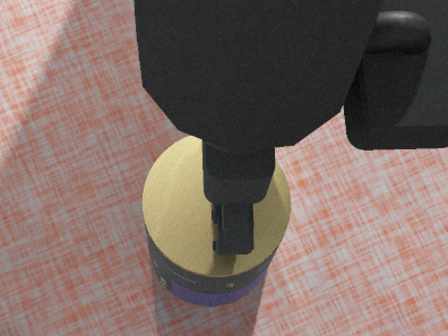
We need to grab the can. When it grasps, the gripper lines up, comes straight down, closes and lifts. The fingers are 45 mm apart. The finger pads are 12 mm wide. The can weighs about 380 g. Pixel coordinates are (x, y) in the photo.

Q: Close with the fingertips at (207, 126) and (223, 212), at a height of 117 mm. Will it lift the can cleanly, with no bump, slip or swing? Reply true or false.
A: false
